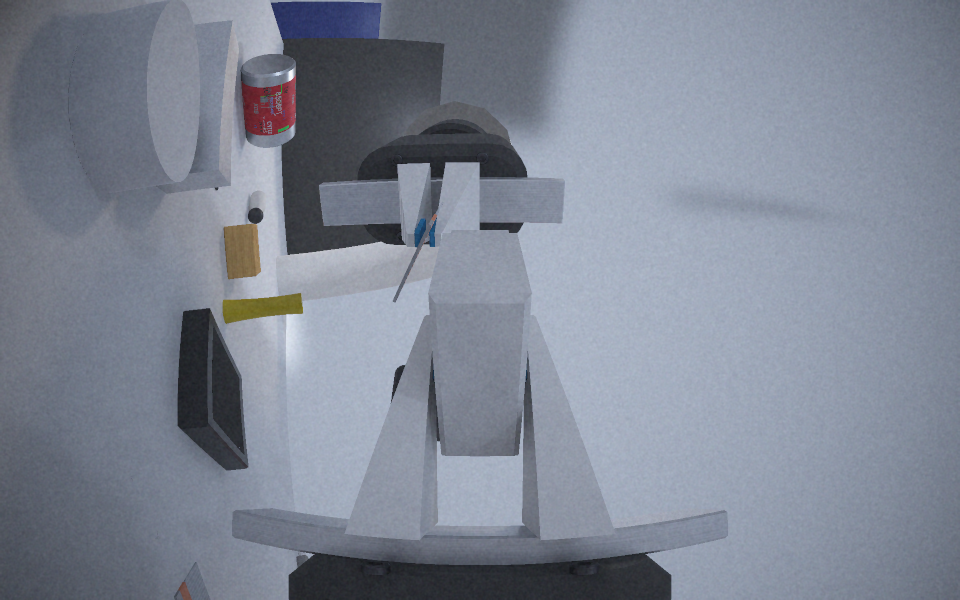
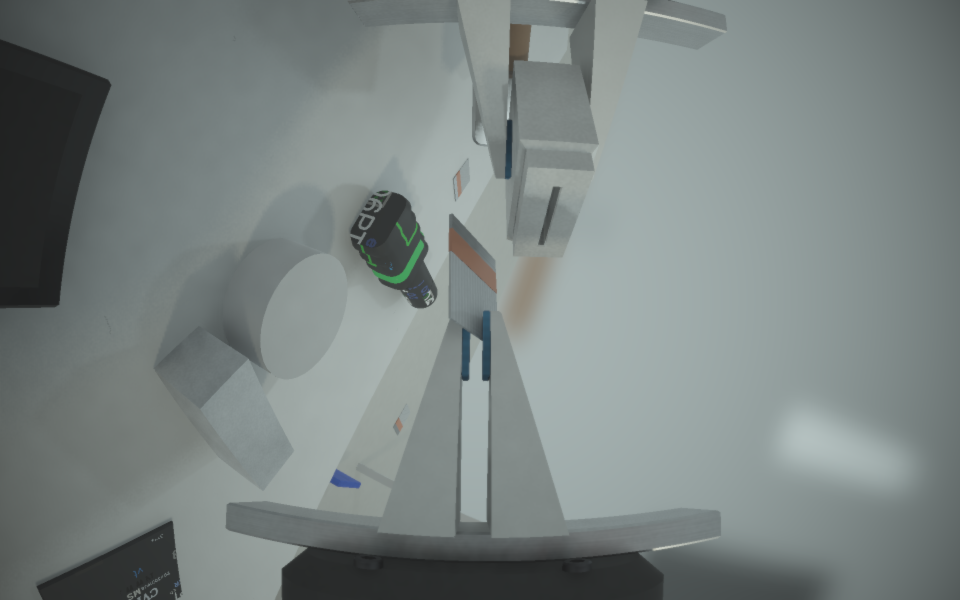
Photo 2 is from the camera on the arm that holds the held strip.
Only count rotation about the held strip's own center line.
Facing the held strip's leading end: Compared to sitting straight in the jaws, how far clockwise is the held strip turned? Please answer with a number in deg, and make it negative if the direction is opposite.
27

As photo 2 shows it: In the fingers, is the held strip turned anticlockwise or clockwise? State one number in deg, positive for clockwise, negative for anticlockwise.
-27
